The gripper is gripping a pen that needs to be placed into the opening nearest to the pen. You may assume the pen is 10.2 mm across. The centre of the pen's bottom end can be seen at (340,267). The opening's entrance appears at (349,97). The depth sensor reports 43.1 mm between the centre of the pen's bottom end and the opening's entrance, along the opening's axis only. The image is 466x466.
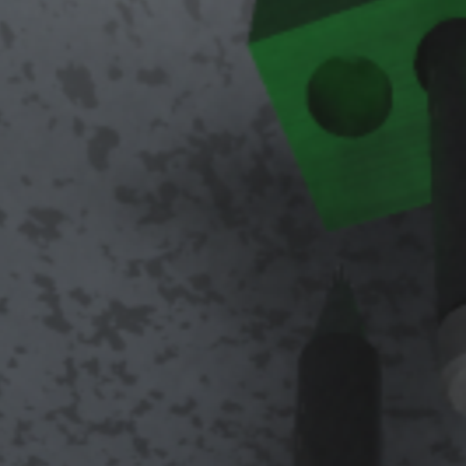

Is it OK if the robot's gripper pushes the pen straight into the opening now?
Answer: Yes. It's lined up and straight, so guide it straight in.
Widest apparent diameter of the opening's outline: 87 px
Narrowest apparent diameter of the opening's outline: 83 px
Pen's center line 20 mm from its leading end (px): (339,363)
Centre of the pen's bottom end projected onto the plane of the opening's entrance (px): (349,103)
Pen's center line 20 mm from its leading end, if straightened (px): (335,366)
